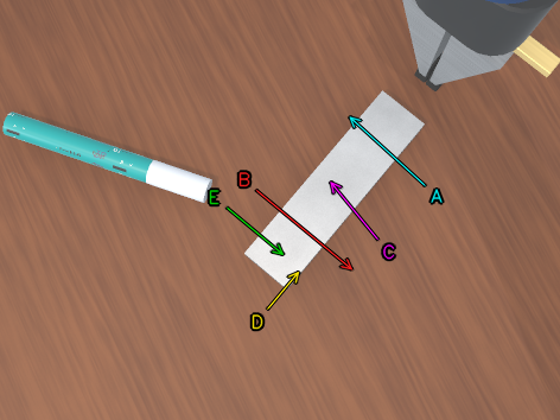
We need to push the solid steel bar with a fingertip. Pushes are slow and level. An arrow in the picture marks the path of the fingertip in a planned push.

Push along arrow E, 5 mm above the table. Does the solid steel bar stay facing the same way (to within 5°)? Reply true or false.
false
